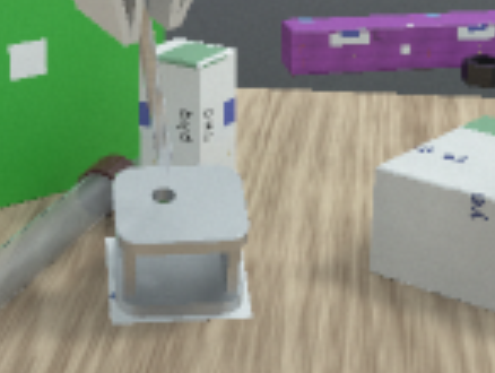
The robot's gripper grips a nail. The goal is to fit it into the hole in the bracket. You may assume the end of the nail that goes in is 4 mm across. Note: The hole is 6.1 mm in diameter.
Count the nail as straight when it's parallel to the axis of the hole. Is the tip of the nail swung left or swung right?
It's swung right.
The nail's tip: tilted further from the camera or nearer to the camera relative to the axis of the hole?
further
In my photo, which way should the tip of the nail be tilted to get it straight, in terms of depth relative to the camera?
Toward the camera
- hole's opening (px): (163, 195)
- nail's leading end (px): (166, 173)
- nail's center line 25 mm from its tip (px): (155, 101)
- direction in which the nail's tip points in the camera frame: [0.08, 0.65, 0.76]
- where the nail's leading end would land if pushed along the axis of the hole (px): (166, 195)
